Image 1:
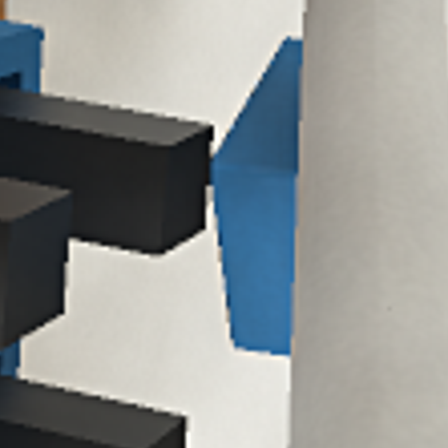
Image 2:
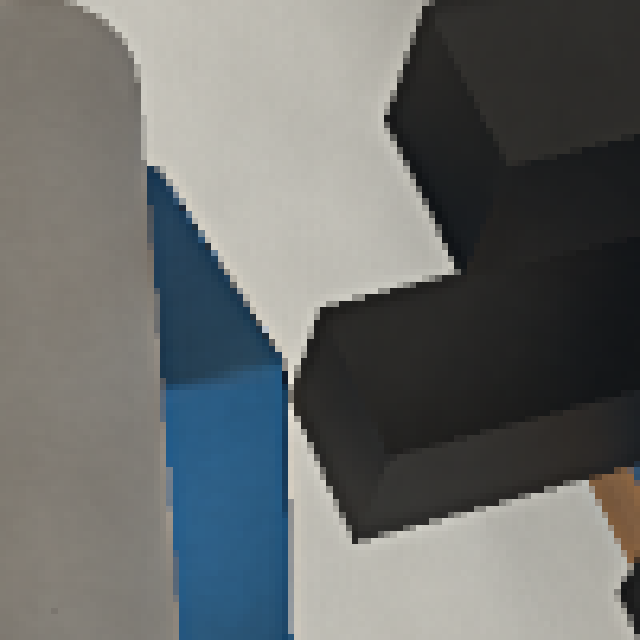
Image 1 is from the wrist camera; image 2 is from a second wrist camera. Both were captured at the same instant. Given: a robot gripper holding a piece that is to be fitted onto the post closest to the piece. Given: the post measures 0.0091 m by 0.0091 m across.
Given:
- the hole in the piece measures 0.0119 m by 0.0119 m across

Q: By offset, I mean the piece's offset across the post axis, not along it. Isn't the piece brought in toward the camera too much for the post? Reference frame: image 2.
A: No

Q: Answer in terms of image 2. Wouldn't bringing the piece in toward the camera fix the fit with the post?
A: Yes

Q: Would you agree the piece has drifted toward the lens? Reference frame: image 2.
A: No

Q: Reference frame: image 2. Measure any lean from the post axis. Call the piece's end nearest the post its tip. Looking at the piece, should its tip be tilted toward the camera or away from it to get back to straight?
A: away

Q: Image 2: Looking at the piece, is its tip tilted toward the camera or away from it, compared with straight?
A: toward

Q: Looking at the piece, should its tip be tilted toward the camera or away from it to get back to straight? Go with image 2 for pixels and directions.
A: away

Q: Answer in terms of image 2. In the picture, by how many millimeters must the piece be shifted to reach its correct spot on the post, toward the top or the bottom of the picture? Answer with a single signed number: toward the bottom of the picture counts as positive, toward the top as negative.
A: +3 mm
